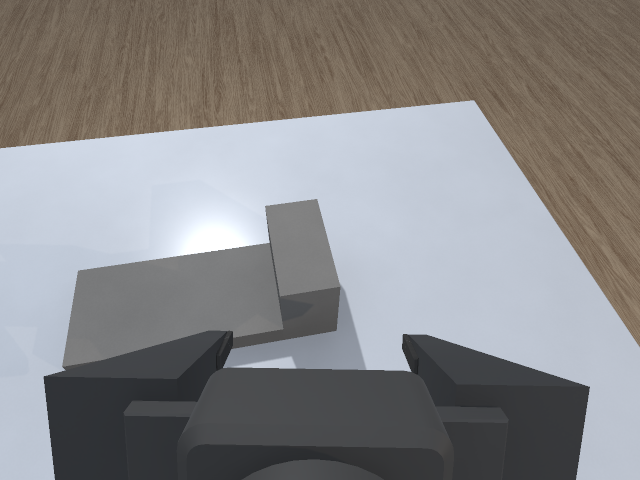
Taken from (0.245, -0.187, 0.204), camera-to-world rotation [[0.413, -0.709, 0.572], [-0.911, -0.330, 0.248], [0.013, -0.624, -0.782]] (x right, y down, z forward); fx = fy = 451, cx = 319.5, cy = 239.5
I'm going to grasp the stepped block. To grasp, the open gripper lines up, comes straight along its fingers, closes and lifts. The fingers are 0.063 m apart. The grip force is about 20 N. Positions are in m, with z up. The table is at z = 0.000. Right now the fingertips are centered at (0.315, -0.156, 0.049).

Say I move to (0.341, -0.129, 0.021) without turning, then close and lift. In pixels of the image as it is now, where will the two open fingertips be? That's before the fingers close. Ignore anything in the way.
(220, 295) and (354, 298)

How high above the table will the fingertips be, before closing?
0.021 m

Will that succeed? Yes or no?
Yes

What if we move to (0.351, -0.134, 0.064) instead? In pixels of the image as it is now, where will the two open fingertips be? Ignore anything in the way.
(227, 227) and (382, 230)

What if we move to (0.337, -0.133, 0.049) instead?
(211, 271) and (363, 274)
